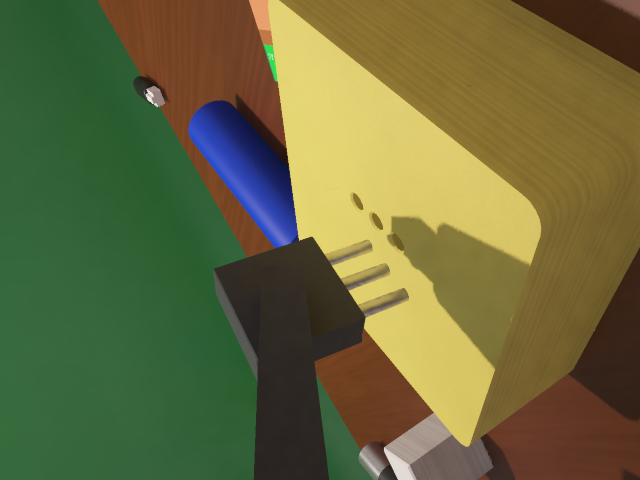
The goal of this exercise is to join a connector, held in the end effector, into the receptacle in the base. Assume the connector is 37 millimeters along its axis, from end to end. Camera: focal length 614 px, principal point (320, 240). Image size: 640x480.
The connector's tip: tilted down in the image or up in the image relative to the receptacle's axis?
Down

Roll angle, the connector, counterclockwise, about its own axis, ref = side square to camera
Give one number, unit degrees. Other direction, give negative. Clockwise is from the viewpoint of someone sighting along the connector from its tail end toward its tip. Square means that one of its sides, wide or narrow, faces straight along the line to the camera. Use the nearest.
34

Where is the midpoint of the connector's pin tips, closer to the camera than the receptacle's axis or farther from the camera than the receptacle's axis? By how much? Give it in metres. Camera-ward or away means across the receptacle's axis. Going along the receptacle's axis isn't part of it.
0.0046 m closer
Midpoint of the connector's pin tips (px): (386, 269)
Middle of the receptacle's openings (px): (376, 222)
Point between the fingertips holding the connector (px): (282, 295)
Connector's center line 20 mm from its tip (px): (307, 298)
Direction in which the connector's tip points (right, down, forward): [0.90, -0.30, 0.33]
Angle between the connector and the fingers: 67°
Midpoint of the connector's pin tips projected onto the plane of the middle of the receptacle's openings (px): (405, 258)
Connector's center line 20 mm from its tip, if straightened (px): (313, 312)
